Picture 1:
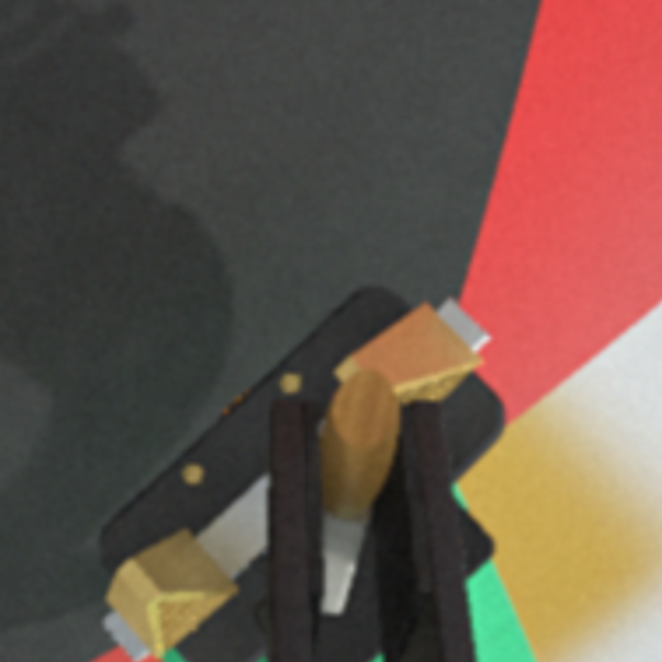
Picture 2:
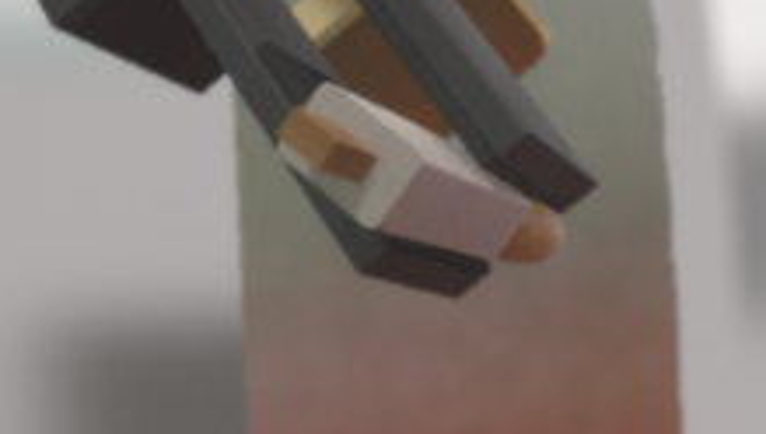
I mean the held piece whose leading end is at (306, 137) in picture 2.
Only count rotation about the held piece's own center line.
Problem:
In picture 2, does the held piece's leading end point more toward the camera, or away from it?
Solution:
Toward

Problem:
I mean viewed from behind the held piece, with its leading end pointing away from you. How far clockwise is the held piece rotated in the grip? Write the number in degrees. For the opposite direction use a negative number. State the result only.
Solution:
15

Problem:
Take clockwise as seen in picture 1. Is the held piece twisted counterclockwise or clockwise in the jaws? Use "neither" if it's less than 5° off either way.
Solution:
Clockwise

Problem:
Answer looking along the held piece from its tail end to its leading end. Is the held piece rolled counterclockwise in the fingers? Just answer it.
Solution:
No
